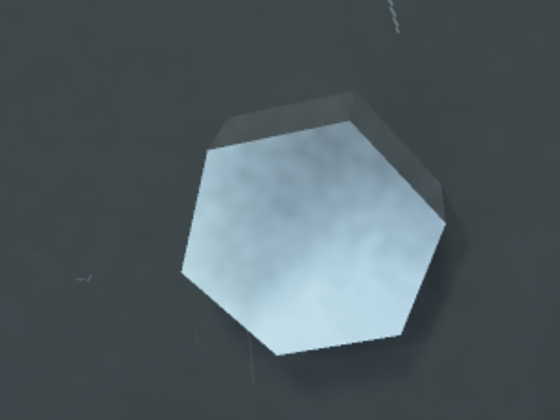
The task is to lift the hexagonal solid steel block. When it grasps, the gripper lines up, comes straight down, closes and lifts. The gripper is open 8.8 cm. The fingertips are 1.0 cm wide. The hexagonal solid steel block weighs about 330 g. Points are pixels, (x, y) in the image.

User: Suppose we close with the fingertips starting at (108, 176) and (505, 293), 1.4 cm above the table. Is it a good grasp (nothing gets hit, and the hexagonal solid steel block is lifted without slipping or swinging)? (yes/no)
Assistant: yes
